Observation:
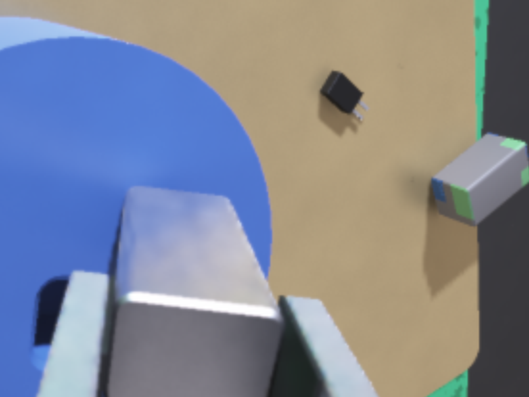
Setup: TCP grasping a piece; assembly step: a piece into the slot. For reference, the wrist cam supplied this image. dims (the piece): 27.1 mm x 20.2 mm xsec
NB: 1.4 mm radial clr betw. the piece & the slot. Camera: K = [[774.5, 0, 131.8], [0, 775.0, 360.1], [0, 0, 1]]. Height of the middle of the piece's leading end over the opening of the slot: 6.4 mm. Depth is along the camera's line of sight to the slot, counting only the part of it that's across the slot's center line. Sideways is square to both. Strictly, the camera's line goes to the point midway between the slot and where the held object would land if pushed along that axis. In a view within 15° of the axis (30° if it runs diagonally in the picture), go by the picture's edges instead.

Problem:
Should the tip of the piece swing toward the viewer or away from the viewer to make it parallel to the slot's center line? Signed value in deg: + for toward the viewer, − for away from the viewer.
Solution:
25

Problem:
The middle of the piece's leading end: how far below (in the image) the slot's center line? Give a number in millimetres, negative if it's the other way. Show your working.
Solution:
Tip at [174, 230], slot at [92, 323]
Gap along the axis ≈ 6.4 mm
Pushed straight in, it lands at [162, 222]
Its miss has a component of 122.7 px toward the top of the picture
Scale that way ≈ 3.84 px/mm
Offset = 122.7 / 3.84 = 32.0 mm
So: -32.0

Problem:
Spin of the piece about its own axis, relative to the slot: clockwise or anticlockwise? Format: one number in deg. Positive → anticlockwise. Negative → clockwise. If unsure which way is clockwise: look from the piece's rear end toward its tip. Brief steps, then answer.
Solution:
Across its tip, its midline runs from [124, 223] to [224, 236]
Matched to the slot, that would run from [124, 221] to [224, 238]
So it's rolled about 2° anticlockwise
So: 2

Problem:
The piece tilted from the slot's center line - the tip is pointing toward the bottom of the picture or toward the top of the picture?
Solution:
Up
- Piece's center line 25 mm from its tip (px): [178, 259]
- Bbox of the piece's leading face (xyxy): [120, 187, 230, 270]
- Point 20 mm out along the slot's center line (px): [126, 356]
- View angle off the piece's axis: 15°
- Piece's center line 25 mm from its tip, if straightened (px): [229, 263]
